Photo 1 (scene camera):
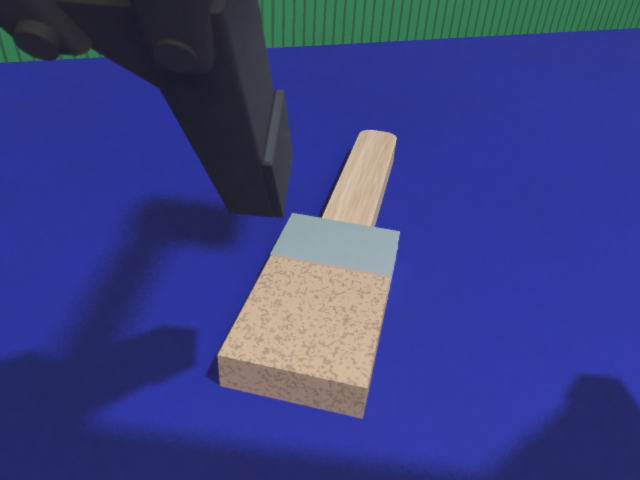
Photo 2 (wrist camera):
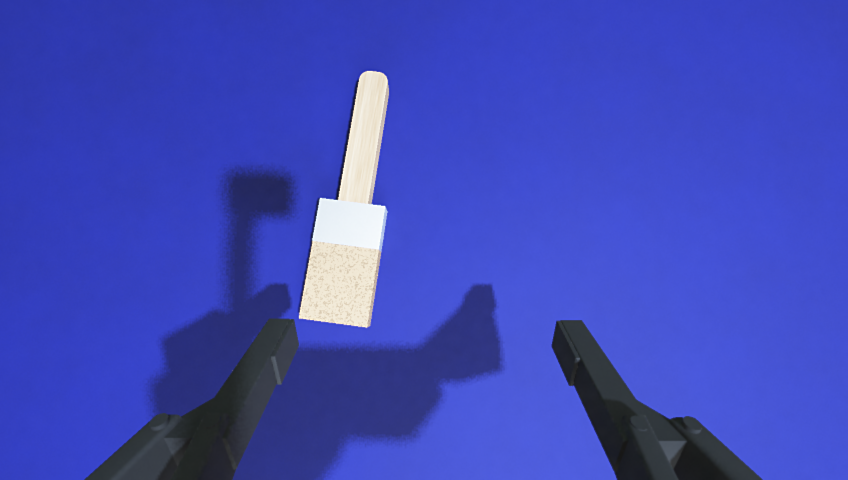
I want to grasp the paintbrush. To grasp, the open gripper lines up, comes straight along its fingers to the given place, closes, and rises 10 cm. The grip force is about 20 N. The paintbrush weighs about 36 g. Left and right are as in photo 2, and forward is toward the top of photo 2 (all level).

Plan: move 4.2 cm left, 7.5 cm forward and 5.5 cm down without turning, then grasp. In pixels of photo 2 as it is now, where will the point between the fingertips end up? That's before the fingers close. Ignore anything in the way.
(355, 195)

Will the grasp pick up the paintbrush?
Yes

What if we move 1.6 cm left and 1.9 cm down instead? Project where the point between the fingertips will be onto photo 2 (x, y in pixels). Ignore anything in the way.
(390, 328)

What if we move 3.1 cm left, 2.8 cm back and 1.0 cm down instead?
(354, 396)

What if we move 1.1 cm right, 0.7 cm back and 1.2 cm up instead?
(453, 353)

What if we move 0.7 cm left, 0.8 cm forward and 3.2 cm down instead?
(411, 311)

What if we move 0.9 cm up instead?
(425, 334)

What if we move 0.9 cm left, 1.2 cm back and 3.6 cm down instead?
(407, 349)

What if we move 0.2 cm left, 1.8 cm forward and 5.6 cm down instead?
(421, 291)

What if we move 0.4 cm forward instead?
(425, 323)
